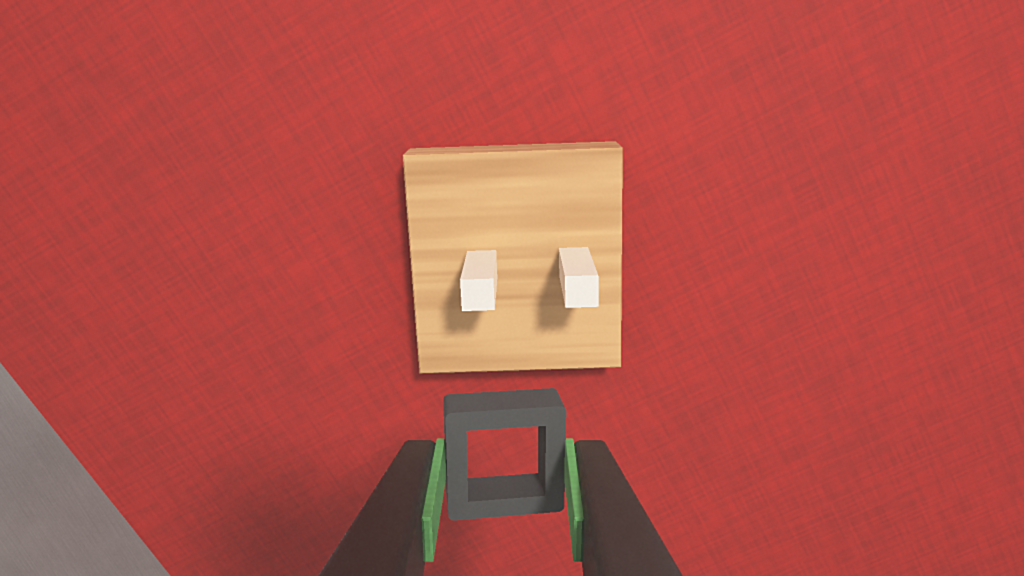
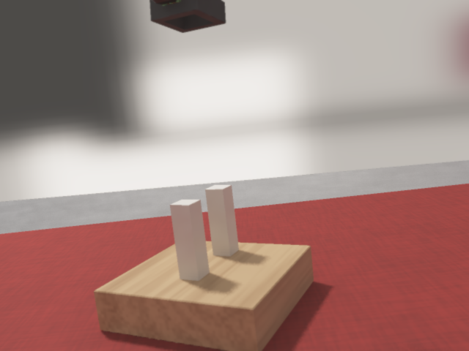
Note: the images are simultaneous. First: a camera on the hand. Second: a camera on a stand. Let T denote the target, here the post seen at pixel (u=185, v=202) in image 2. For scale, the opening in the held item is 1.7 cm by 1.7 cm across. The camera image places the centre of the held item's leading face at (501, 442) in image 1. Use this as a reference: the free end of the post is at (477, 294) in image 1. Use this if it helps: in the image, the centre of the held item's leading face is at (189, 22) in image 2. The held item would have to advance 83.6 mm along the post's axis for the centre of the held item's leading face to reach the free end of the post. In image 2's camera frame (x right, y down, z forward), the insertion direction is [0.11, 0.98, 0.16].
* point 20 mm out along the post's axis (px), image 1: (474, 314)
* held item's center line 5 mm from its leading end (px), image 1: (503, 453)
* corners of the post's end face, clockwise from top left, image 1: (460, 279), (493, 278), (494, 310), (462, 311)
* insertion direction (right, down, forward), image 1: [0.00, -0.30, 0.95]
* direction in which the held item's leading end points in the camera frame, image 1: [-0.14, -0.28, 0.95]
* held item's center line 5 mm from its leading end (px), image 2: (188, 11)
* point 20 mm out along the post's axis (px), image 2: (180, 161)
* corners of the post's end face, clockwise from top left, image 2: (169, 204), (181, 199), (200, 199), (188, 204)
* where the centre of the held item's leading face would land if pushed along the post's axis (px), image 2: (210, 197)
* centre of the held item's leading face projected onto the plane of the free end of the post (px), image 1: (505, 319)
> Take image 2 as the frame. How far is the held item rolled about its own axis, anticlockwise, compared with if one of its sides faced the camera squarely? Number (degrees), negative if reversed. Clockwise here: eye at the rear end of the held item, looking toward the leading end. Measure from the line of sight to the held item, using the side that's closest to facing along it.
-33
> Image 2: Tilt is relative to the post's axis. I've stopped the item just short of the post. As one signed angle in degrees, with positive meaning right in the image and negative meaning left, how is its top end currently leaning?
4°
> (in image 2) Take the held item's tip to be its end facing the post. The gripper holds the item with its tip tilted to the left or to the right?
The tip is tilted to the left.
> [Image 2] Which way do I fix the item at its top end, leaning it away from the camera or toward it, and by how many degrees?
Toward the camera, 7°
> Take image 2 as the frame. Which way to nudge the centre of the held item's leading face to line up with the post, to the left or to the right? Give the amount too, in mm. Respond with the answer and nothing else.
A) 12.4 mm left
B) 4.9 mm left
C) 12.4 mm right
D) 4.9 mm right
A
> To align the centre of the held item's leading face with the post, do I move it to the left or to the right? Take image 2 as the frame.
left
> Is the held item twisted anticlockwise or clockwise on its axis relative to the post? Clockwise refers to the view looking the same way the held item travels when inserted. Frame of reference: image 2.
clockwise
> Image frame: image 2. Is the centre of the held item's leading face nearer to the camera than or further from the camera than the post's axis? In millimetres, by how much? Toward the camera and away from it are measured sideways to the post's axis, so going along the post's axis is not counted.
further, 2.8 mm
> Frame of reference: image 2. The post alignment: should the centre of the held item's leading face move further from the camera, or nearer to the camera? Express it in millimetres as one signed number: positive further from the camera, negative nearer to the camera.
-2.8
